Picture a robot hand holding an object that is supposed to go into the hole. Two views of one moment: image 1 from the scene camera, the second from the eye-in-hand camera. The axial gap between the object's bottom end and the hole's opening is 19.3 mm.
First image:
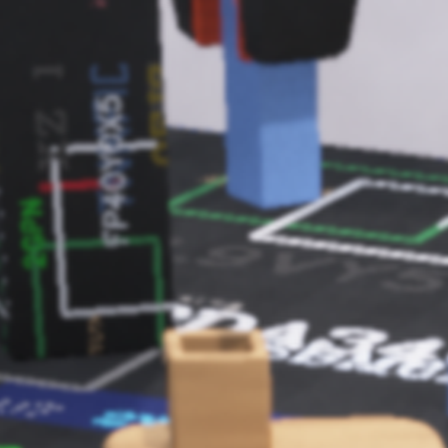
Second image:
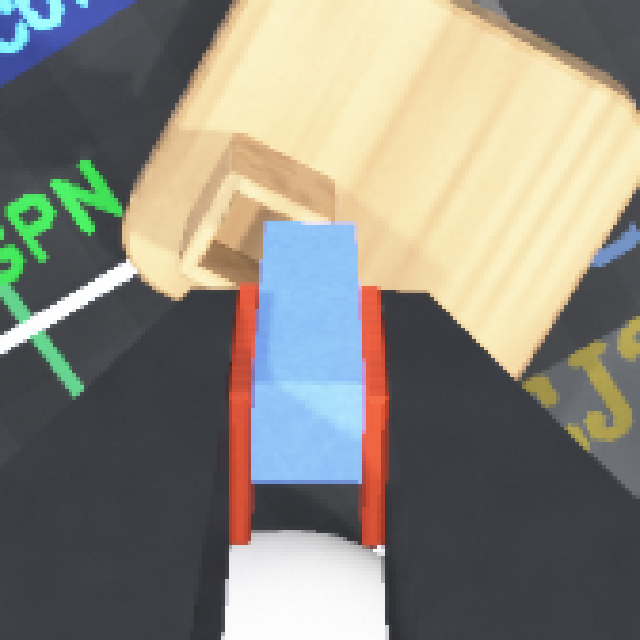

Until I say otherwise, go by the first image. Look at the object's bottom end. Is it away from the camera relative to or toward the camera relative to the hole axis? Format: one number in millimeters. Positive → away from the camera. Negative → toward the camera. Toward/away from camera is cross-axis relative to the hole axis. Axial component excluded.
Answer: -1.6
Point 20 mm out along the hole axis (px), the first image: (210, 188)

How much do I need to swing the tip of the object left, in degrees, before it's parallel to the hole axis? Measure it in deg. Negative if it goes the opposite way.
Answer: 0.0
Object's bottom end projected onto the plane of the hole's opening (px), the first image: (278, 346)
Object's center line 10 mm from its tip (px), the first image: (272, 116)

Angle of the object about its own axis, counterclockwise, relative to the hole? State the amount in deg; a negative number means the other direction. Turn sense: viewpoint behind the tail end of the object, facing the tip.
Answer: 27.5

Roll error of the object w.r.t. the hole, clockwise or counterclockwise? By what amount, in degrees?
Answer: 27.5 deg counterclockwise
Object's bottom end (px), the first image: (274, 196)
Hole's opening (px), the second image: (256, 250)
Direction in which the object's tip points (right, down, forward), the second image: [-0.01, -0.29, 0.96]
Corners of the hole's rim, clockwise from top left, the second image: (237, 194), (315, 234), (274, 305), (197, 267)
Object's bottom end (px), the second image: (309, 264)
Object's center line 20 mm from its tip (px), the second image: (308, 350)
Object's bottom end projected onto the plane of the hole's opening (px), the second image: (310, 196)
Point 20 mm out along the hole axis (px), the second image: (249, 326)

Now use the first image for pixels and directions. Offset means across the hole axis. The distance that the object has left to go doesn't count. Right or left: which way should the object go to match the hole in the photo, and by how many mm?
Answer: Left, 8.0 mm

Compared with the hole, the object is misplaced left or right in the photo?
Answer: Right
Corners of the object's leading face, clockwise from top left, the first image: (228, 193), (284, 186), (320, 199), (263, 207)
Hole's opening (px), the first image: (216, 342)

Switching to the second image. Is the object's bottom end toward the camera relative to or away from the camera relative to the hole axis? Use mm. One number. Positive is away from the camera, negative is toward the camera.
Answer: -6.2
